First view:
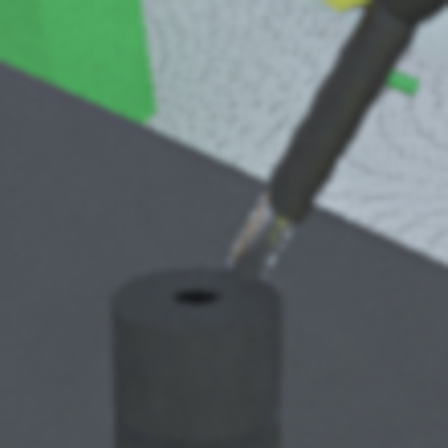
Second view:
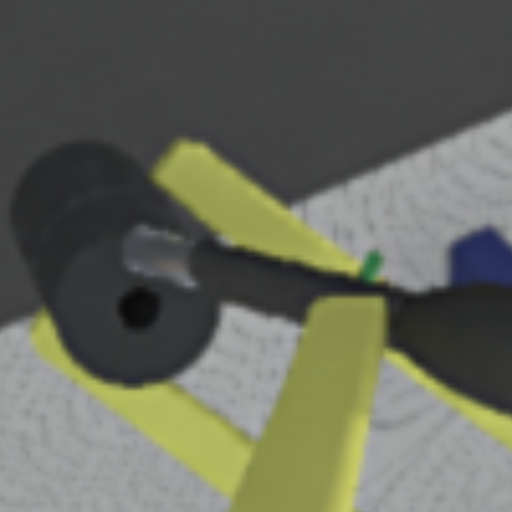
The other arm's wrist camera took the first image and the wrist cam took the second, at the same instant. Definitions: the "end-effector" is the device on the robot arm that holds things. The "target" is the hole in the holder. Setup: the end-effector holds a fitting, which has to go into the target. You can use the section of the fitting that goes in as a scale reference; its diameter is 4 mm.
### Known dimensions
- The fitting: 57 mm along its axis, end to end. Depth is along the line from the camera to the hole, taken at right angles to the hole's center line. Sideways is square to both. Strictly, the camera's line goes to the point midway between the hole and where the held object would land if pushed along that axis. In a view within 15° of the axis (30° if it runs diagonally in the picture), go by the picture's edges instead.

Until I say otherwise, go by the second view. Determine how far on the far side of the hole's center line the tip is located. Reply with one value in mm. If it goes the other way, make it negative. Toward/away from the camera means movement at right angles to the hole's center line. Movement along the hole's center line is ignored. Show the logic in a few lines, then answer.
The second view: tip at [136, 248], hole at [140, 309]
The first view: tip at [245, 268], hole at [197, 295]
Let g be the gap along the axis, d the offset away from the second view's camera, and s the offset to the right in the second view
s ≈ 2.7 mm
In the second view it looks -4.9 mm out along the axis: 0.4 g + 0.91 d - 0.02 s = -4.9
In the first view it looks 2.7 mm out along the axis: 0.93 g - 0.34 d - 0.13 s = 2.7
Solving: g = 1.1 mm, d = -5.8 mm
Answer: -5.8

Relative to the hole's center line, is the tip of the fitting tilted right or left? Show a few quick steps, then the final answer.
Tip at [136, 248]
30 mm back along its center line: [393, 318]
If it were straight, that would be at [217, 375]
The difference has a component of 184.6 px right
At about 12.77 px/mm, that's 184.6 / 12.77 = 14.5 mm
Its back end leans asin(14.5 / 30) = 29° that way, so its tip points left
Answer: left
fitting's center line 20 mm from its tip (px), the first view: [335, 113]
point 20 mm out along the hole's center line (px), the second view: [190, 394]
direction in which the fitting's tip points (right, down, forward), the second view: [-0.83, -0.10, 0.55]
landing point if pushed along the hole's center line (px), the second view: [134, 244]
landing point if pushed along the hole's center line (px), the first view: [245, 279]

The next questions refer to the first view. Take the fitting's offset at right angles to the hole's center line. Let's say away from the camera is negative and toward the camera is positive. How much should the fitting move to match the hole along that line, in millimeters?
+4.5 mm

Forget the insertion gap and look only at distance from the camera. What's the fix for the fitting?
Move it toward the camera.
